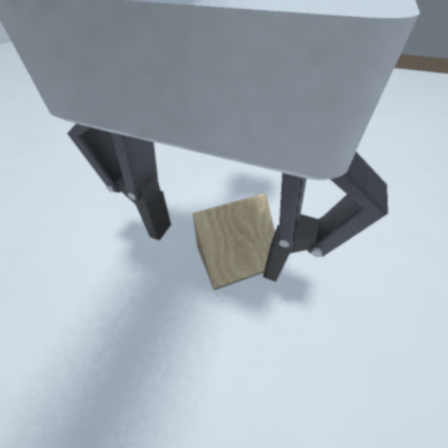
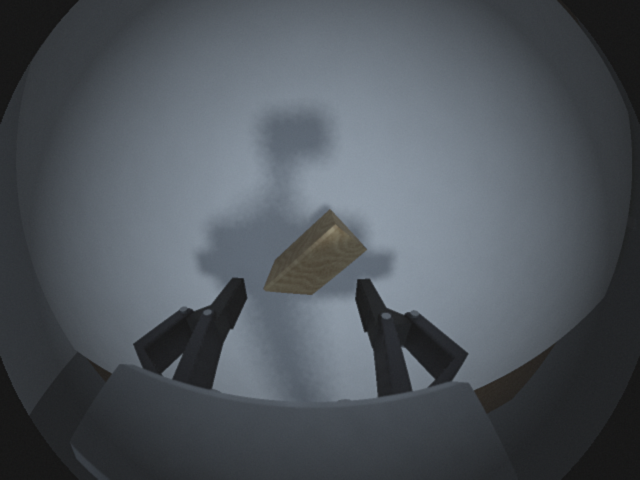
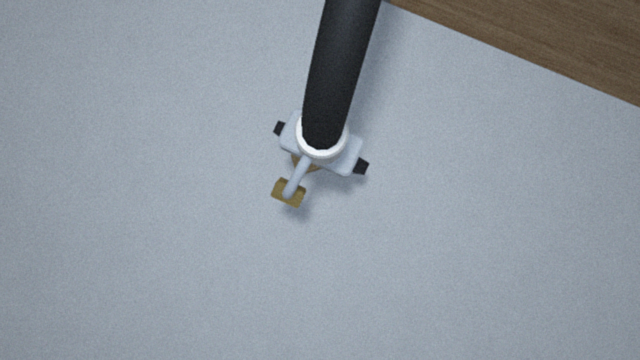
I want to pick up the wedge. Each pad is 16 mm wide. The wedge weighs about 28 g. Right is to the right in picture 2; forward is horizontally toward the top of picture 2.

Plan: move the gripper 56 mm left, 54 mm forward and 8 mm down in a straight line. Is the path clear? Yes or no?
No
